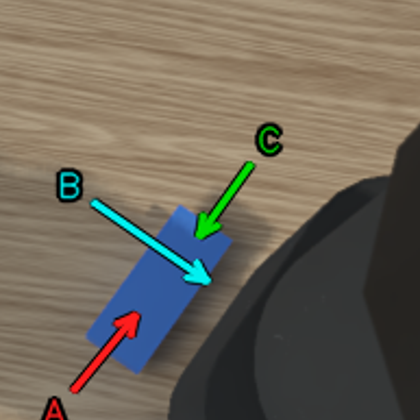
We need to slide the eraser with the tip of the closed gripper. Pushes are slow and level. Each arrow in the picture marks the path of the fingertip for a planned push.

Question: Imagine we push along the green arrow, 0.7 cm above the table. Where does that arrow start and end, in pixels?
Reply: From (250, 165) to (200, 234)

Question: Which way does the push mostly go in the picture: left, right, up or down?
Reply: down

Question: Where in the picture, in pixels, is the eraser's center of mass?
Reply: (157, 290)

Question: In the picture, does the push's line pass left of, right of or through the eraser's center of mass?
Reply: Through it

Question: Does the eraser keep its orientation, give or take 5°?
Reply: Yes
